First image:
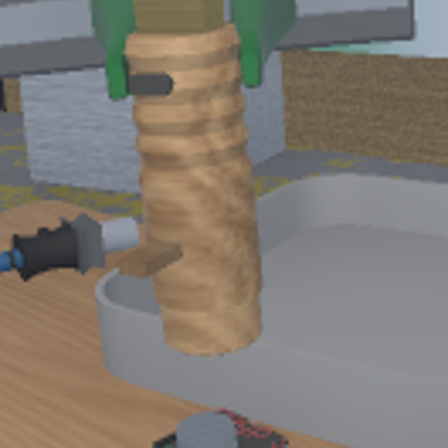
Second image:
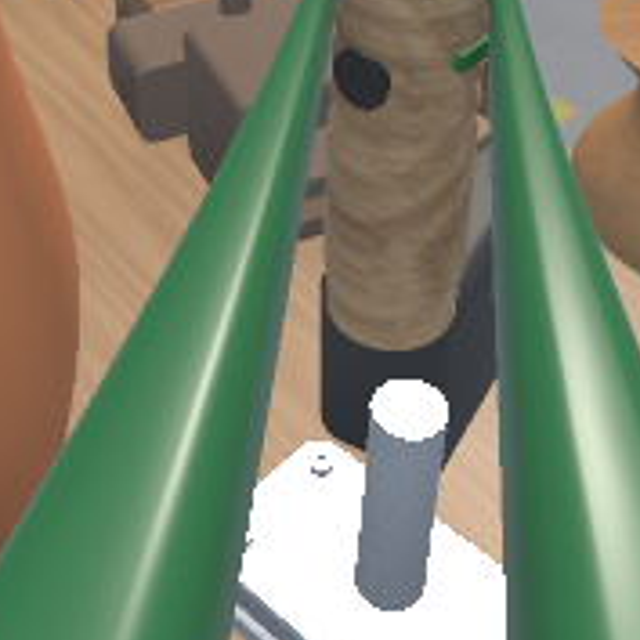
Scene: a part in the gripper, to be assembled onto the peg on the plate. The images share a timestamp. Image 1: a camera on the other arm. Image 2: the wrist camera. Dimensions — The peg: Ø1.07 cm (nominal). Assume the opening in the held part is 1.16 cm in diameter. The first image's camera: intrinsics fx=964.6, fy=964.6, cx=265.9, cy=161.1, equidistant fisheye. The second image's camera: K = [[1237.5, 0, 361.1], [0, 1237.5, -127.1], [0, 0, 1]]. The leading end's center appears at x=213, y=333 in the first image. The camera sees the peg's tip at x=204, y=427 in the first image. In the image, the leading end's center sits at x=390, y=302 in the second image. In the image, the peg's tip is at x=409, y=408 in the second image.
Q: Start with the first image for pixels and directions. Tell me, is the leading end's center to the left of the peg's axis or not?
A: no

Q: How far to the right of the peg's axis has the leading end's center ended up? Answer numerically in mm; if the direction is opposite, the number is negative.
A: 4.2

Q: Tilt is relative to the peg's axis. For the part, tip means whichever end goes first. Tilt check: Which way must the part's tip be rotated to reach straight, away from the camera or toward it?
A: The tip must be rotated 3° away from the camera.

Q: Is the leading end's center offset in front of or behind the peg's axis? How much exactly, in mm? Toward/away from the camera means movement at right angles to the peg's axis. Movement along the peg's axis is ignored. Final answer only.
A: 0.7 mm behind

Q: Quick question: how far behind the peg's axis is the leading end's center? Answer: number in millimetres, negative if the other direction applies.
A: 0.7

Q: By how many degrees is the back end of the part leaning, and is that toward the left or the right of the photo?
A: 2°, toward the right.
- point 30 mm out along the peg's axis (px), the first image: x=180, y=281
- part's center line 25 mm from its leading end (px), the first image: x=198, y=196
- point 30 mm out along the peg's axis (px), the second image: x=430, y=231
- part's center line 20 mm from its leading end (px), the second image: x=399, y=182
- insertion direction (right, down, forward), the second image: [-0.07, 0.93, 0.37]
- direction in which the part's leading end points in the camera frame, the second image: [-0.04, 0.90, 0.43]
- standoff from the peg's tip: 18.7 mm
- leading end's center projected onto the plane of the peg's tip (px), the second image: x=379, y=410
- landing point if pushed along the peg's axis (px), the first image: x=227, y=422

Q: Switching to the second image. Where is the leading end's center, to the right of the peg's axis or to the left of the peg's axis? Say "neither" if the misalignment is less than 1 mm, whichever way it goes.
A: left
